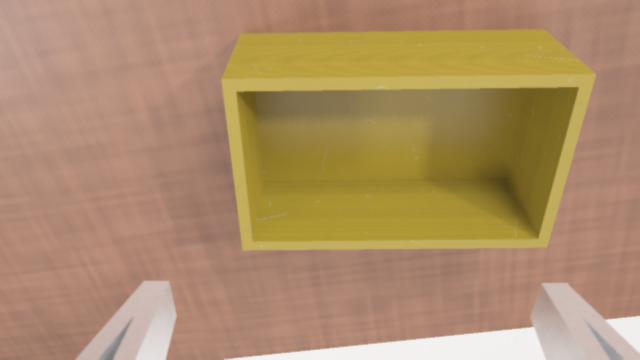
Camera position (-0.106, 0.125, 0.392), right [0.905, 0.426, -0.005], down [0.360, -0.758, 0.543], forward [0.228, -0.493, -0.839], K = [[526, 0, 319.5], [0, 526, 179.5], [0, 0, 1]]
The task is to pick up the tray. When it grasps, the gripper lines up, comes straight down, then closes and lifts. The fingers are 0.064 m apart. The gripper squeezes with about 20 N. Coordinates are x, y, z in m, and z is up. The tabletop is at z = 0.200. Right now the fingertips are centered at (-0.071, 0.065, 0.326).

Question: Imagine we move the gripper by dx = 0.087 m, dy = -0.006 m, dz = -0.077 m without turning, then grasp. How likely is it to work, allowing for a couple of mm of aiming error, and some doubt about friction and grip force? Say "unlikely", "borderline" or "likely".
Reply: unlikely

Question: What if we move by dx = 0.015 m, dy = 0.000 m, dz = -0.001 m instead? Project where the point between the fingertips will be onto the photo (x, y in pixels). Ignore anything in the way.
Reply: (428, 321)

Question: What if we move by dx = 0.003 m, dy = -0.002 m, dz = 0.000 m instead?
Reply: (363, 309)

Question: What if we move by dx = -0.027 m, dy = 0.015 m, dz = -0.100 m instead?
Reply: (282, 4)

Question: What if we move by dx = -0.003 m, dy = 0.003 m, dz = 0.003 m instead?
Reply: (346, 291)
